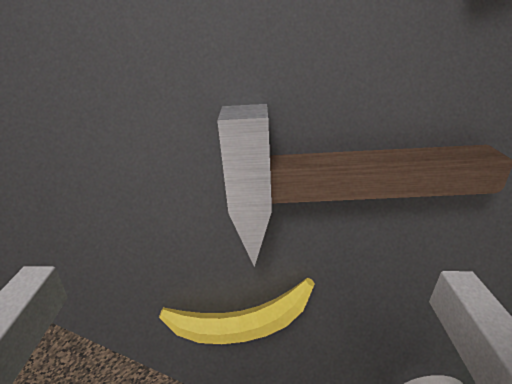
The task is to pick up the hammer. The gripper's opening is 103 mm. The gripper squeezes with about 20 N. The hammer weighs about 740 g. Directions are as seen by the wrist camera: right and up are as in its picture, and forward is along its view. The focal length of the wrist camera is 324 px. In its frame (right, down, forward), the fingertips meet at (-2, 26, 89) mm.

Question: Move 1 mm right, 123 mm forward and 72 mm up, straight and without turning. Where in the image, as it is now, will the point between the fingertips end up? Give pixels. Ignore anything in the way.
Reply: (253, 121)

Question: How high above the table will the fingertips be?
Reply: 12 mm

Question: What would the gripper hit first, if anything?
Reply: Nothing
